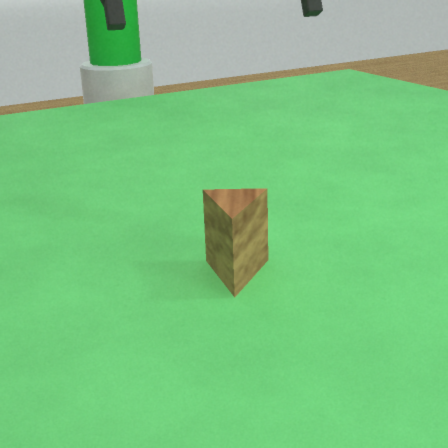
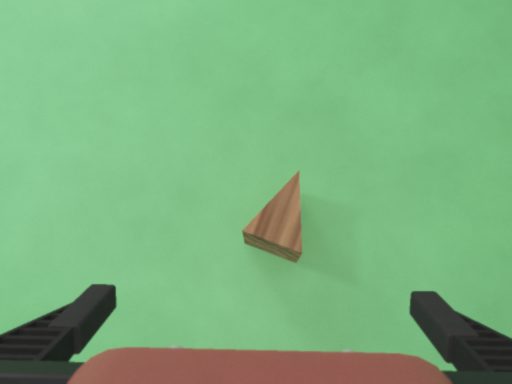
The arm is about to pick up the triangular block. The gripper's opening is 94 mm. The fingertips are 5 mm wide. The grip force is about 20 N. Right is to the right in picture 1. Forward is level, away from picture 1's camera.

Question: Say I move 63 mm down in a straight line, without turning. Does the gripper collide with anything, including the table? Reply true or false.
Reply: false
